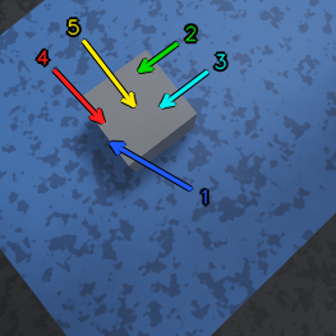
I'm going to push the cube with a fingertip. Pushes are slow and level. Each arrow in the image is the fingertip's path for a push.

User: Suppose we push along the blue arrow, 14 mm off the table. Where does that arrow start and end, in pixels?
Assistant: From [190, 188] to [111, 143]

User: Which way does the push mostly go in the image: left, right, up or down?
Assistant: left

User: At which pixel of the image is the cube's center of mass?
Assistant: [140, 114]

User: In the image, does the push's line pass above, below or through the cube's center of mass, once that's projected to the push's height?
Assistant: Below it

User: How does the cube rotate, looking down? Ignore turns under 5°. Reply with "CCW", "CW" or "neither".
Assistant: CW
